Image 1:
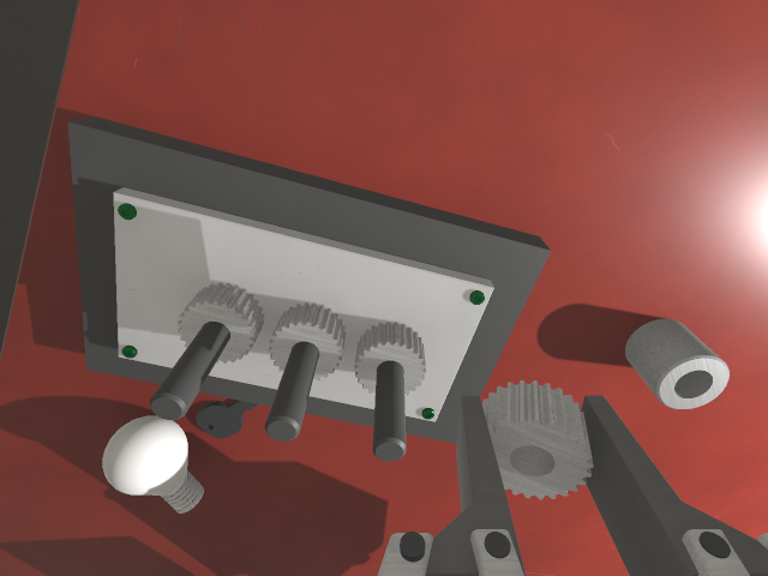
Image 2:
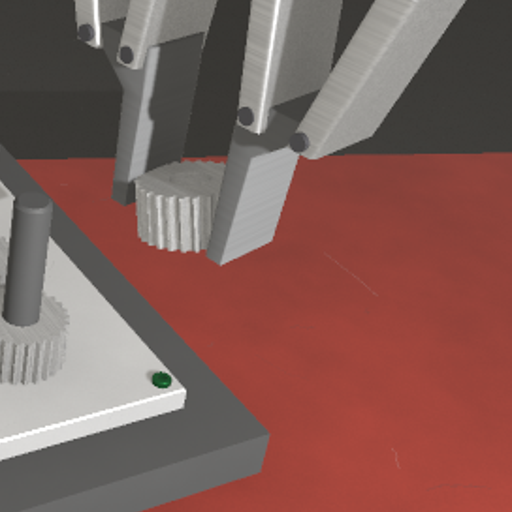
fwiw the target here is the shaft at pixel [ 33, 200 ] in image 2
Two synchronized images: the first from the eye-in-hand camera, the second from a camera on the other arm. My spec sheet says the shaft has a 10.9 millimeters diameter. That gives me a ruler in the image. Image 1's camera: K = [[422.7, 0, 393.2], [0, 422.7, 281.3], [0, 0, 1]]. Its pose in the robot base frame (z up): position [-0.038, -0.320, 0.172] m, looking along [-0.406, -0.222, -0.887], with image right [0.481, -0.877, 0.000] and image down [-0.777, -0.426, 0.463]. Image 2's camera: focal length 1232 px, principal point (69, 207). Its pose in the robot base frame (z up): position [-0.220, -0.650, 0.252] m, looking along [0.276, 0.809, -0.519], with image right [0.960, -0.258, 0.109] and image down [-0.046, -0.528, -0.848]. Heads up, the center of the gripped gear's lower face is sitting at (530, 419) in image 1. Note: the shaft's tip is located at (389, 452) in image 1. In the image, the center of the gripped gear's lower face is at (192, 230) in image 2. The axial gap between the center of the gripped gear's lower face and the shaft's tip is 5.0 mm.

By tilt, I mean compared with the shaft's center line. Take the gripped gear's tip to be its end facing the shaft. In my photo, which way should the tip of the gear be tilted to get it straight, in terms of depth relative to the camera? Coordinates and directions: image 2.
Away from the camera

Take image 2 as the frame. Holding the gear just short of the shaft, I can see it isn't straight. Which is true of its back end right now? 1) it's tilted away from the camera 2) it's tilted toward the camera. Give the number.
1

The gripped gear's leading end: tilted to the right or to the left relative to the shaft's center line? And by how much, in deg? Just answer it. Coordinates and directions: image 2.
11° right

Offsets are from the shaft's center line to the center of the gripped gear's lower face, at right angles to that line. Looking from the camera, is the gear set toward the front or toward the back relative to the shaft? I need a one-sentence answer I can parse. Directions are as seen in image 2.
It is set toward the front.

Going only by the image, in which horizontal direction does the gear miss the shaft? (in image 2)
Rightward

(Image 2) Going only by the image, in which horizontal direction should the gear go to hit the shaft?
Leftward
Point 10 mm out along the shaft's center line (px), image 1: (389, 479)
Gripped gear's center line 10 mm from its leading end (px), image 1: (531, 447)
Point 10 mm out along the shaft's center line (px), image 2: (37, 169)
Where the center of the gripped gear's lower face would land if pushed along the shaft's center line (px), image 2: (189, 246)
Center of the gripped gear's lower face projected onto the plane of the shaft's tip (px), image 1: (525, 407)
